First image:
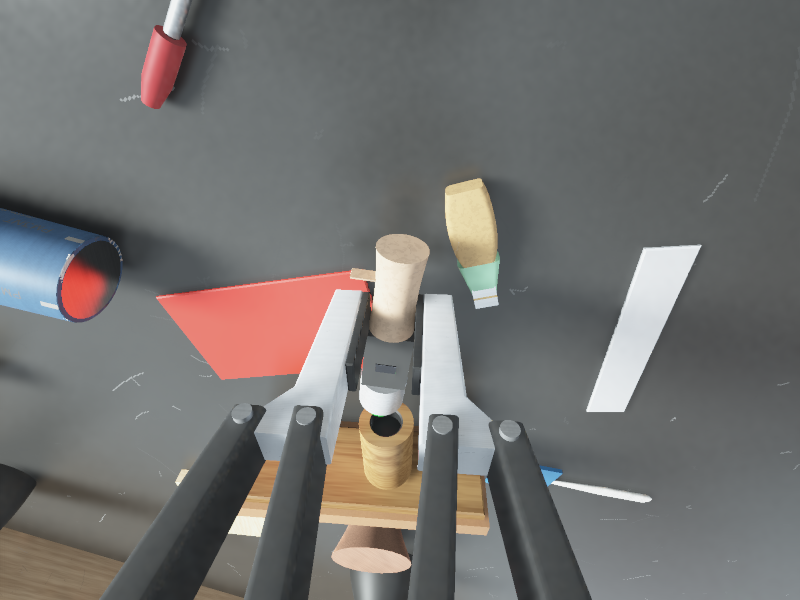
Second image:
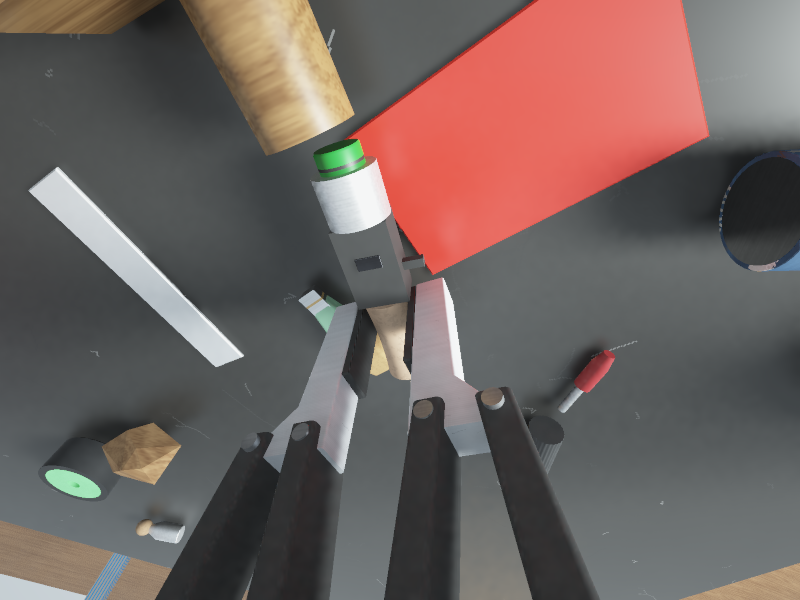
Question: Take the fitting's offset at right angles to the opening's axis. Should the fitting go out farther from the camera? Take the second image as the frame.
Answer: No
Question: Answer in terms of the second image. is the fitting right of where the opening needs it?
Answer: yes
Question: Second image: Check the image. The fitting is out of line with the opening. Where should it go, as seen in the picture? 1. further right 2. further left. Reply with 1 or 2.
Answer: 2
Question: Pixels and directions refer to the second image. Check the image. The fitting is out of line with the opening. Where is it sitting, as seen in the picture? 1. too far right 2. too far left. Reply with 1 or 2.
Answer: 1
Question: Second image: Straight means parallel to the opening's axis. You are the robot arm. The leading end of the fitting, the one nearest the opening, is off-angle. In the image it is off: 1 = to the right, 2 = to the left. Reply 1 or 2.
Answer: 1
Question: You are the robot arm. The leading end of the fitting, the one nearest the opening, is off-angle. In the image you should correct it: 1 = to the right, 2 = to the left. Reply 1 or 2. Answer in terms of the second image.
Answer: 2
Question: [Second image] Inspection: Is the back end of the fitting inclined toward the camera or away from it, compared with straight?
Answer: The back end is inclined 2° away from the camera.
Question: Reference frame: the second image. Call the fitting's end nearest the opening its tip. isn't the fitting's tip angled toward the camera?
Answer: yes
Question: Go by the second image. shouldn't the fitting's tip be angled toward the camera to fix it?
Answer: no
